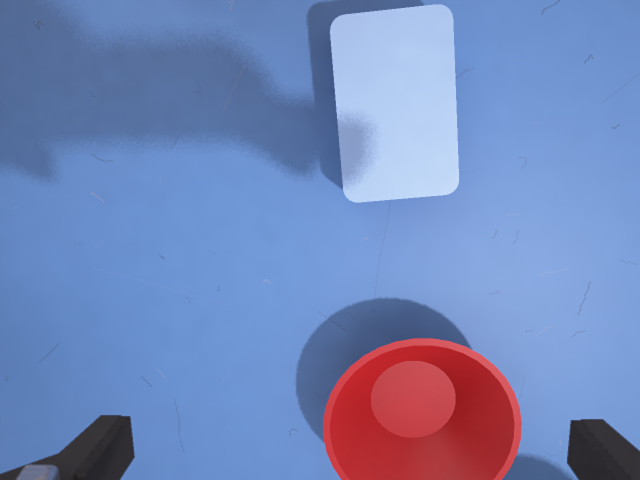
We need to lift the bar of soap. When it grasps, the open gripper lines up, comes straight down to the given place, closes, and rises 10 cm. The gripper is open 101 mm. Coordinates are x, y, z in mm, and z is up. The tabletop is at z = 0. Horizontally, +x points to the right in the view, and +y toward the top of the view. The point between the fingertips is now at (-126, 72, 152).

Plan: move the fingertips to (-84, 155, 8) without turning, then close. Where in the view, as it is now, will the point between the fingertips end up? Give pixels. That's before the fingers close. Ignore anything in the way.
(432, 108)

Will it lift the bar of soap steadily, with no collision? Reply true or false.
true
